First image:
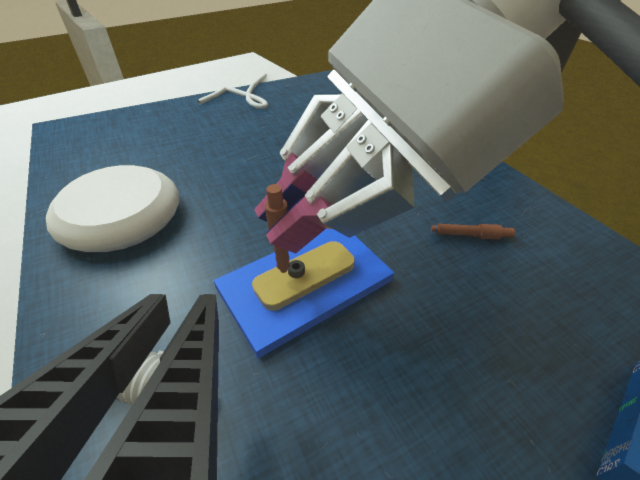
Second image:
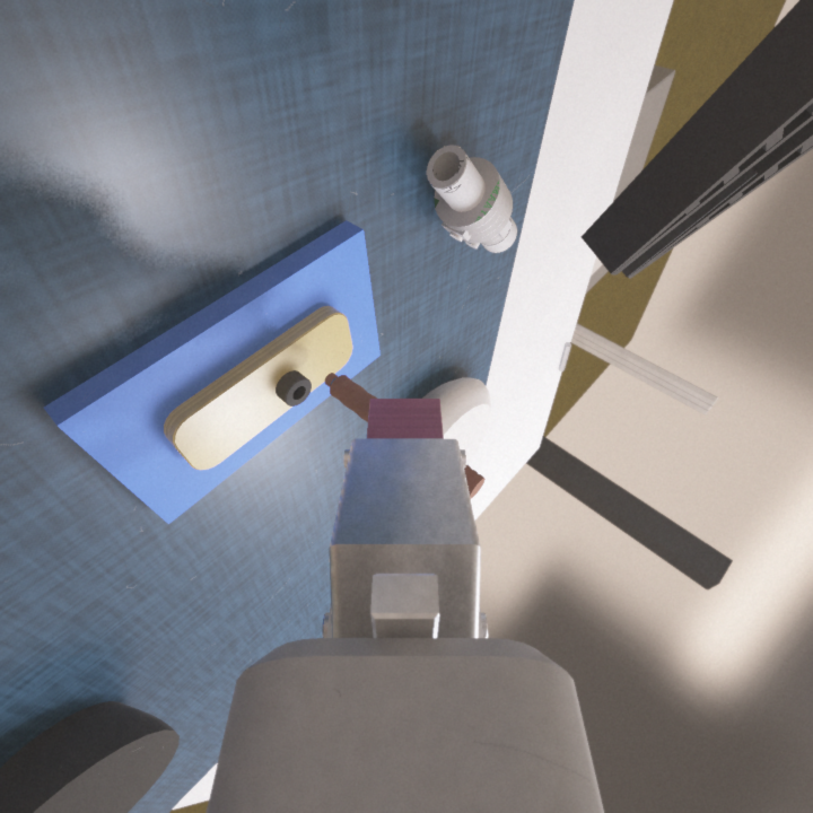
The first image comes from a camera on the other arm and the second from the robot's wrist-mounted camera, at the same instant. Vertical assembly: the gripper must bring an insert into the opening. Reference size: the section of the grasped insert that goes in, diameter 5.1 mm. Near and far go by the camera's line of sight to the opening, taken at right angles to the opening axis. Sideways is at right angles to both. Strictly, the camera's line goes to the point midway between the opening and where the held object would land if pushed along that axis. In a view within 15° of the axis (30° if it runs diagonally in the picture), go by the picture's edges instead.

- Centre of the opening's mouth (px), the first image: (296, 266)
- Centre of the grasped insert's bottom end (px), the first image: (283, 270)
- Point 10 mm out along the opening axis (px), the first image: (295, 256)
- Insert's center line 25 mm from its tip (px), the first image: (280, 243)
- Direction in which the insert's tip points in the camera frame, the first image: [0.01, 0.71, 0.70]
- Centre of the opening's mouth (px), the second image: (299, 393)
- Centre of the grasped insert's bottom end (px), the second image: (329, 378)
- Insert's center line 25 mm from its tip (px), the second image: (379, 415)
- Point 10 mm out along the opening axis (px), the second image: (317, 407)
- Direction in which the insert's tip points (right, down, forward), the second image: [-0.74, -0.53, 0.41]
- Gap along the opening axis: 5 mm
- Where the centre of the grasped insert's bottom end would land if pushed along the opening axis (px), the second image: (320, 371)
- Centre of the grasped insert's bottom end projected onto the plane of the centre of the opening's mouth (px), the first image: (284, 274)
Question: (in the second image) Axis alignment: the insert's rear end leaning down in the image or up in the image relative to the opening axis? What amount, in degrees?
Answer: 1° up
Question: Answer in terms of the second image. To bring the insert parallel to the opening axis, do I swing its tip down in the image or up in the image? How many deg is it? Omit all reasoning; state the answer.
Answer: 1° up
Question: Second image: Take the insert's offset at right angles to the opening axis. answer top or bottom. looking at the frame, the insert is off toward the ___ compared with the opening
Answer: top
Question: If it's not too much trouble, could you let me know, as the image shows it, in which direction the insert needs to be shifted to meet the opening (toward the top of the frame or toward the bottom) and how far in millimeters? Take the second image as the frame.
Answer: Toward the bottom of the frame, 11 mm
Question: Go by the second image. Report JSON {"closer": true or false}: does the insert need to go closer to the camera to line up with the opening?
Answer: {"closer": true}
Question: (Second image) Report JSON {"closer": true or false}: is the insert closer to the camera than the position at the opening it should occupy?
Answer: {"closer": false}
